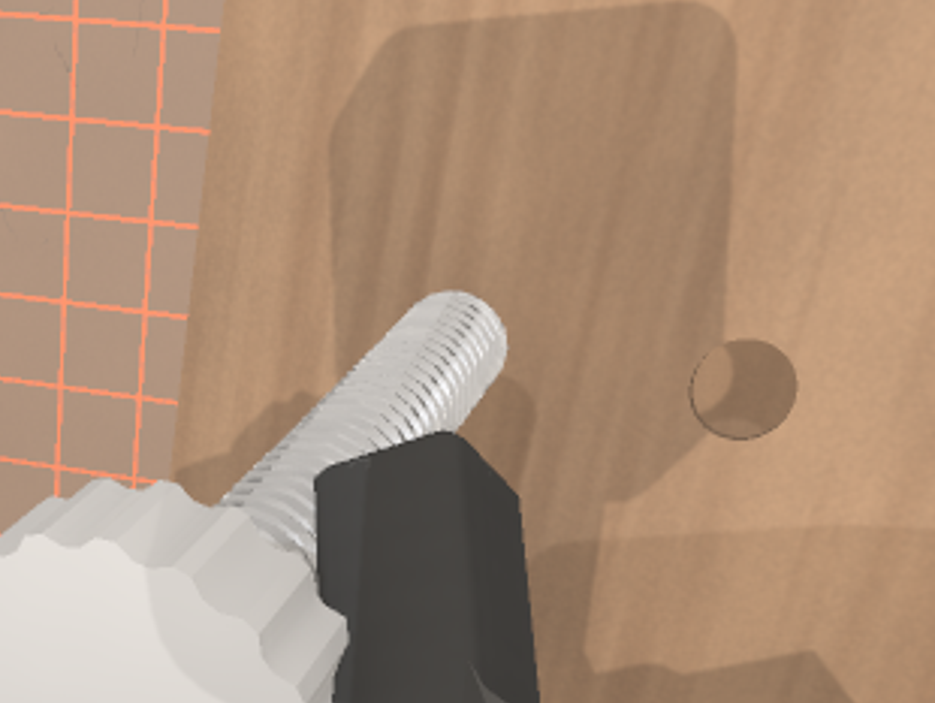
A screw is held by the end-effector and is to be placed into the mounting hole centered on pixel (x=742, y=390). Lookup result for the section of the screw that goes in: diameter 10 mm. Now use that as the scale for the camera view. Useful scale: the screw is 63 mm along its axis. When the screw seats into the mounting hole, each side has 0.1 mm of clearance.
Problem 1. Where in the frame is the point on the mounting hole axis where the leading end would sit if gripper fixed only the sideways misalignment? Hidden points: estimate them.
(706, 432)
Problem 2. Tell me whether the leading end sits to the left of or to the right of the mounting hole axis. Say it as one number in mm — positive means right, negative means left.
-22.2
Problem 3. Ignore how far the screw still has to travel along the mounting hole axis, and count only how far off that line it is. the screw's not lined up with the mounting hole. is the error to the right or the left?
to the left
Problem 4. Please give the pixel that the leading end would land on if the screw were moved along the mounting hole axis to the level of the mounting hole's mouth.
(531, 318)
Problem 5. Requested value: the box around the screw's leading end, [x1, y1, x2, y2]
[403, 289, 507, 393]
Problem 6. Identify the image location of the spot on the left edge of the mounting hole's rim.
(689, 387)
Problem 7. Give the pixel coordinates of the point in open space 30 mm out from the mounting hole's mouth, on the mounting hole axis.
(704, 435)
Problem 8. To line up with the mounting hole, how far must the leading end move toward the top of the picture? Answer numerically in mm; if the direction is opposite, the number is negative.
-6.3
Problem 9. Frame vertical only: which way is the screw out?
Toward the top
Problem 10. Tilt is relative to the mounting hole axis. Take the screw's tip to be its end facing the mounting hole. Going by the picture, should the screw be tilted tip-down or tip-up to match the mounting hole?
tip-down
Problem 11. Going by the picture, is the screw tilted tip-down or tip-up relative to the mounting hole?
tip-up
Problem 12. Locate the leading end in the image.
(454, 342)
